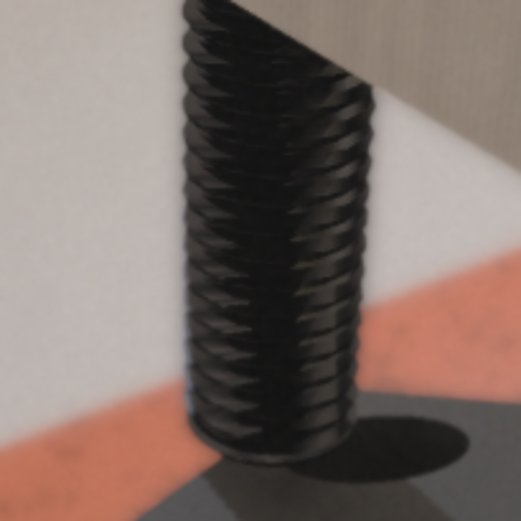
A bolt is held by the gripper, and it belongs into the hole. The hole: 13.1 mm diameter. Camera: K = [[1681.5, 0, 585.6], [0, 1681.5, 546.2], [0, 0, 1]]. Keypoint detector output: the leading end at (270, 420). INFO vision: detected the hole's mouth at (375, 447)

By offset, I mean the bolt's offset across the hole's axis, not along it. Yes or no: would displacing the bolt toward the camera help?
Yes
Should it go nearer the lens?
Yes
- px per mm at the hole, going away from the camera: 5.2
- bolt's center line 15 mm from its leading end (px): (275, 227)
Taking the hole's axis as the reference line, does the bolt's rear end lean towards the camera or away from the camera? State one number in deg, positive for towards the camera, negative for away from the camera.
16
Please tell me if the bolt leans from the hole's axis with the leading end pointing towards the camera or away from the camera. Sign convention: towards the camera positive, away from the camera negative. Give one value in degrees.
-16
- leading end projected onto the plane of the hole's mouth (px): (272, 443)
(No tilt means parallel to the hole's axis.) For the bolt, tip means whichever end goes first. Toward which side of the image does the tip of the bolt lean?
Left
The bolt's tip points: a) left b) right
a
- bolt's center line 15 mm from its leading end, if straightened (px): (246, 204)
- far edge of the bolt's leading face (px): (270, 373)
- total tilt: 17°
